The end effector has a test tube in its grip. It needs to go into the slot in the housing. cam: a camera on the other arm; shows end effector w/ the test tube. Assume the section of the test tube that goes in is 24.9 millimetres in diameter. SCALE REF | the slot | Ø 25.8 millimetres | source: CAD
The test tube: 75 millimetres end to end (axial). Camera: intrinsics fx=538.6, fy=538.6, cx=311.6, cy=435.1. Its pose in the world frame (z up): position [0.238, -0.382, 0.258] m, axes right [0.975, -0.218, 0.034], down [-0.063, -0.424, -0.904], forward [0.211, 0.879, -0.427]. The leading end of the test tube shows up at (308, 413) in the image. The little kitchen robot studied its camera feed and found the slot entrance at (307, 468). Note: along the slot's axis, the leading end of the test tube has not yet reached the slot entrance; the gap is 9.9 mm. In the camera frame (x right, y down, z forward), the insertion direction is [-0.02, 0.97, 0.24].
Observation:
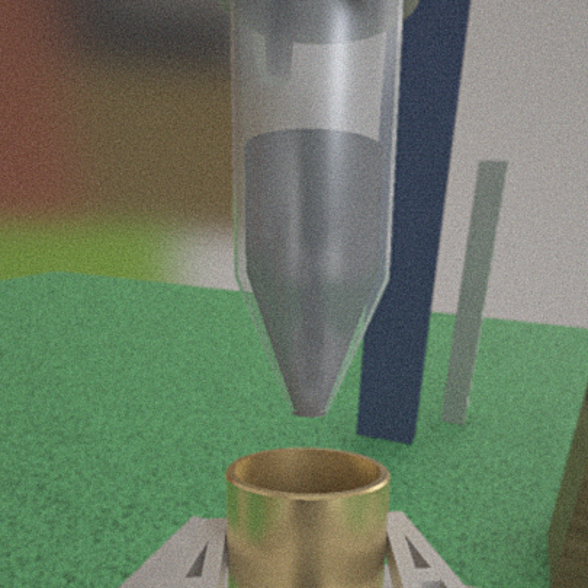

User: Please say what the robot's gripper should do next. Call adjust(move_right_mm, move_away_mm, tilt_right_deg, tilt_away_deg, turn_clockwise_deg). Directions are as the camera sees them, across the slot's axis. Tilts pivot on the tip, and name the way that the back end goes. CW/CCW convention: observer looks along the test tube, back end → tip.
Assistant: adjust(0.0, 0.0, 0, 0, 0)
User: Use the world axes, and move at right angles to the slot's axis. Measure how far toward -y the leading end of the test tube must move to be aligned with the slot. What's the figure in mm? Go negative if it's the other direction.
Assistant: 0.0
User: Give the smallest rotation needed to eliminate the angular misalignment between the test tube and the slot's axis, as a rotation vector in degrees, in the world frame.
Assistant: [0, 0, 0]
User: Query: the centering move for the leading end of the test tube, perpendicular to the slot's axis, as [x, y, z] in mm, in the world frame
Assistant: [0.0, 0.0, 0.0]
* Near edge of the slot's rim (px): (307, 493)
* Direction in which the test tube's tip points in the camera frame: [-0.02, 0.97, 0.24]
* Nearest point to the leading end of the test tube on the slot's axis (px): (308, 413)
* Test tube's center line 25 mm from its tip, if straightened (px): (311, 261)
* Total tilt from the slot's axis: 0 degrees
